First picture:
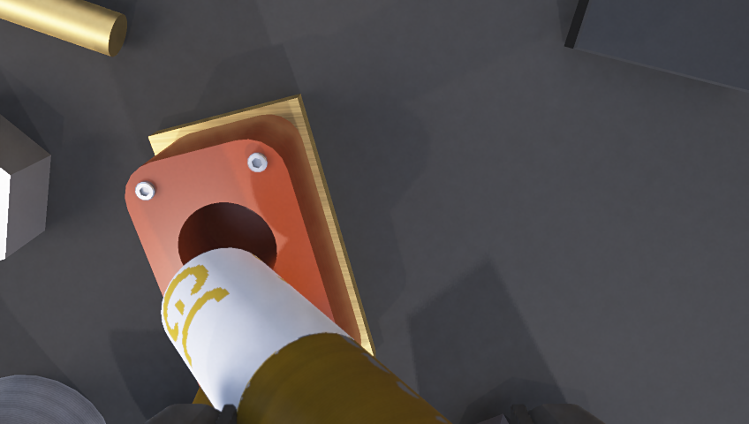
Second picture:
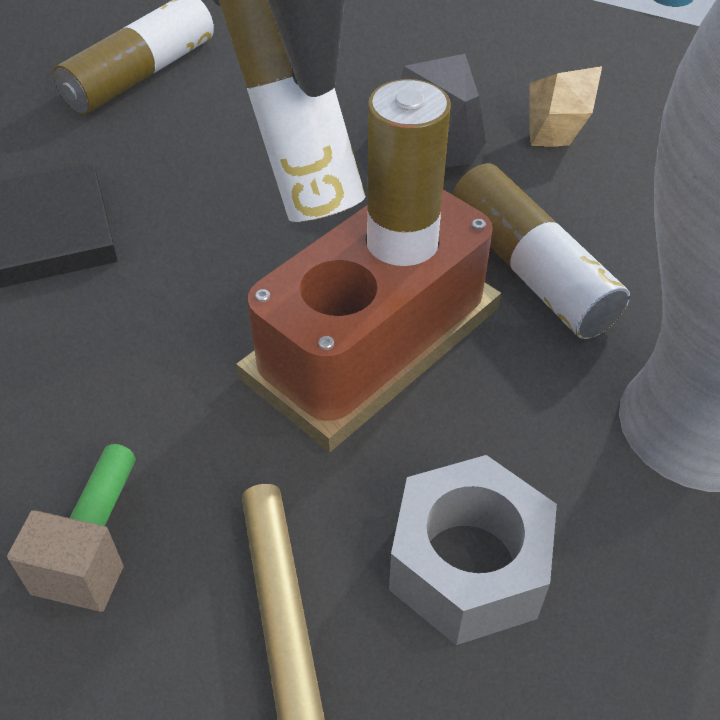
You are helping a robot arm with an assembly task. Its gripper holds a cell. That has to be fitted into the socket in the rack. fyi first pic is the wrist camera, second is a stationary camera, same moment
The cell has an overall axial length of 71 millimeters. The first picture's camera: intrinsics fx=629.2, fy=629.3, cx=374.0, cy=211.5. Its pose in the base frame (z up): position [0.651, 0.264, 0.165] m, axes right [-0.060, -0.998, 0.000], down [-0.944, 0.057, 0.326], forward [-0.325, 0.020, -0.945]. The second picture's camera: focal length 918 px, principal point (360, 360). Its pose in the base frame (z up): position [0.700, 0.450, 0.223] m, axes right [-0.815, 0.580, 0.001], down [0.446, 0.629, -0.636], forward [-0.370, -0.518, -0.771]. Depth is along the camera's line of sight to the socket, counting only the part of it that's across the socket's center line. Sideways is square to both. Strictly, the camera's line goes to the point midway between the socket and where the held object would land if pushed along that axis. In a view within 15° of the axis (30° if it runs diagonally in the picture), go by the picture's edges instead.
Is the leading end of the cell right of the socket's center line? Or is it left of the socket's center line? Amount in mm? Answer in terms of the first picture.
3.5 mm right
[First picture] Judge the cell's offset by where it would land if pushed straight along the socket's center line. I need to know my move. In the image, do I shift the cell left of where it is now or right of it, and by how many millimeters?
Left of it, 3.5 mm
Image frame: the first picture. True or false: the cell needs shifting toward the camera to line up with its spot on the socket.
False
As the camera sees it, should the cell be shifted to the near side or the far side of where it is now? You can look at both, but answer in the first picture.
the far side
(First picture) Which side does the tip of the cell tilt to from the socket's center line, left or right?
left
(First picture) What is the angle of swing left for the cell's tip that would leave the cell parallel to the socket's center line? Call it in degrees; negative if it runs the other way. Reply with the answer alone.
-29
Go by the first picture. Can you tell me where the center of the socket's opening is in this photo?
(227, 249)
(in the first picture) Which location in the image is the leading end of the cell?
(219, 301)
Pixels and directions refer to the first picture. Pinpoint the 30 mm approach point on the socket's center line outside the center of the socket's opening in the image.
(189, 314)
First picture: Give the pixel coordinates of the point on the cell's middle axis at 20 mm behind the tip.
(264, 352)
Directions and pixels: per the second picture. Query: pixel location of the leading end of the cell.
(327, 208)
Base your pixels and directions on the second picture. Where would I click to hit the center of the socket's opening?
(338, 287)
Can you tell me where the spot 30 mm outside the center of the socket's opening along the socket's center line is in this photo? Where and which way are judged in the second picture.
(336, 205)
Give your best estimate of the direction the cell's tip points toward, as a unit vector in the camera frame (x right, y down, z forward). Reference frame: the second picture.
[0.28, 0.90, 0.35]
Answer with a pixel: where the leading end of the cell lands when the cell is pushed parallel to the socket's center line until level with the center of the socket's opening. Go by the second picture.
(329, 278)
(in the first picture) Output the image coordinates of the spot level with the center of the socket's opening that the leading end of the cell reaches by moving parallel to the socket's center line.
(246, 247)
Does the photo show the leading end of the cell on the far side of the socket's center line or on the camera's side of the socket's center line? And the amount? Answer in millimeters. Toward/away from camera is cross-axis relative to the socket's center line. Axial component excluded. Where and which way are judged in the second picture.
3.5 mm to the far side
